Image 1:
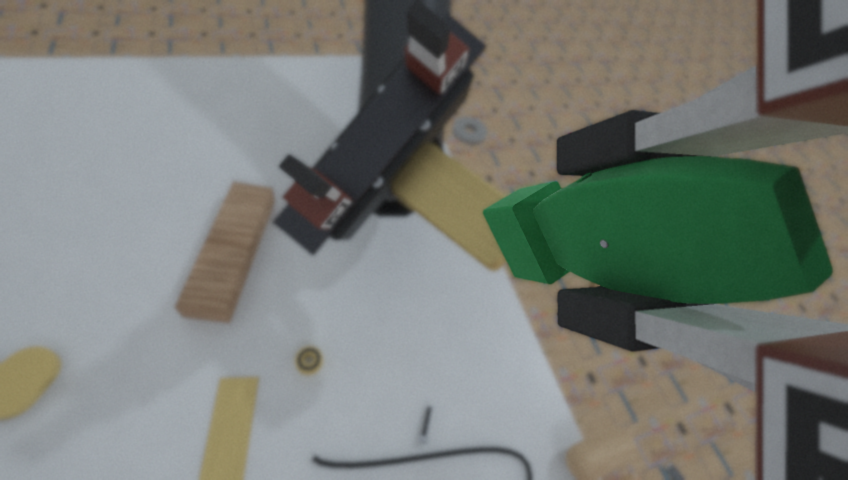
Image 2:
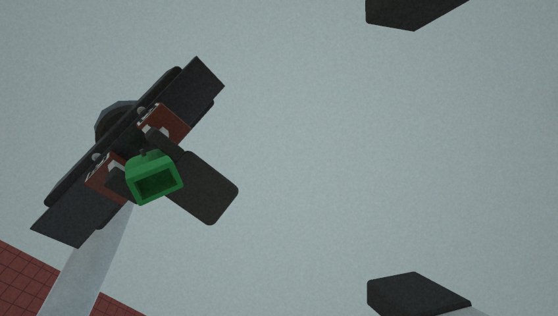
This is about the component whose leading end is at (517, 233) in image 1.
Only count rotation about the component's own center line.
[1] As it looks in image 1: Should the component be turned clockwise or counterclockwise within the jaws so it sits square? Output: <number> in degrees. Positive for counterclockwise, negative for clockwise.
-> -28
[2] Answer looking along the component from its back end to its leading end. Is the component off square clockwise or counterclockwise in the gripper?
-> counterclockwise
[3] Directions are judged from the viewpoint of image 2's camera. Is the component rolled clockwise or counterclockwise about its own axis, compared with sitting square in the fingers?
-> clockwise
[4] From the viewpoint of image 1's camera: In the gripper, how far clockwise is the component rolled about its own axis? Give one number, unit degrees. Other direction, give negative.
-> -28
